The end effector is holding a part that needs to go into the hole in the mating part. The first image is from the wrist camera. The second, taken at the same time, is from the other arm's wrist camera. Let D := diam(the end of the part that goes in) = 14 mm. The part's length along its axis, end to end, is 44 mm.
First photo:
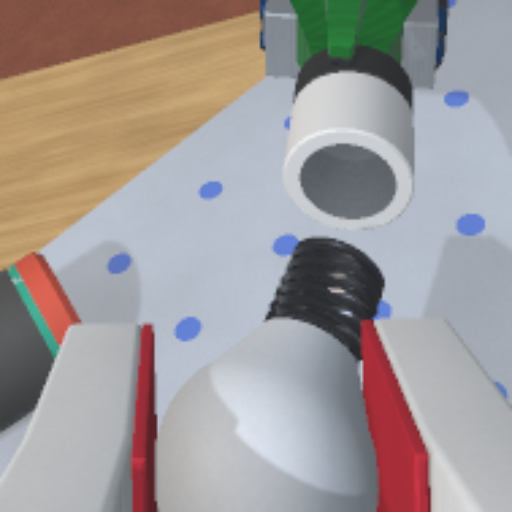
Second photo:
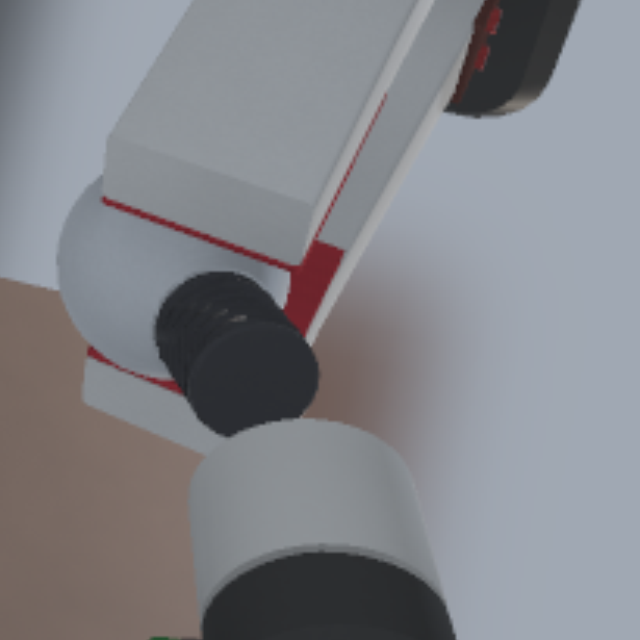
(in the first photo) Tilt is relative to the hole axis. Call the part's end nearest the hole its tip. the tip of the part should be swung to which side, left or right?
left

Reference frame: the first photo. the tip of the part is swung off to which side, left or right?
right

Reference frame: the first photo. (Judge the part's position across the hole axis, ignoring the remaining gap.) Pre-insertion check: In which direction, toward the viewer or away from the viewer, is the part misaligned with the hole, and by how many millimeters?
Away from the viewer, 2.2 mm

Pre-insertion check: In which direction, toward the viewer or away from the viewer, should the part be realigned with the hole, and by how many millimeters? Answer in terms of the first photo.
Toward the viewer, 2.2 mm

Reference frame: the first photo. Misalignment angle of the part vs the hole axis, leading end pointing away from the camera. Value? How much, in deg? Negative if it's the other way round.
-12

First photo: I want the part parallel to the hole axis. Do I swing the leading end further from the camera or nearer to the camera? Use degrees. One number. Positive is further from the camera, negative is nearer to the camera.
12
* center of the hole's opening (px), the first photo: (347, 182)
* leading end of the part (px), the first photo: (339, 266)
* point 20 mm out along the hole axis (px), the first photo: (341, 279)
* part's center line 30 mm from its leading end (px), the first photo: (266, 465)
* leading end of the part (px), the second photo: (255, 384)
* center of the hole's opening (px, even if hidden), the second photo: (299, 495)
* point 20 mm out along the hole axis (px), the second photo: (273, 354)
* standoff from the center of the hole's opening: 15.5 mm
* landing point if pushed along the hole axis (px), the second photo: (273, 497)
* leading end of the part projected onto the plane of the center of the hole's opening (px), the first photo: (344, 192)

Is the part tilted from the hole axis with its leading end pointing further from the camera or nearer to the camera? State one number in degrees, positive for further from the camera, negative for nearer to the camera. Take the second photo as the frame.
-11
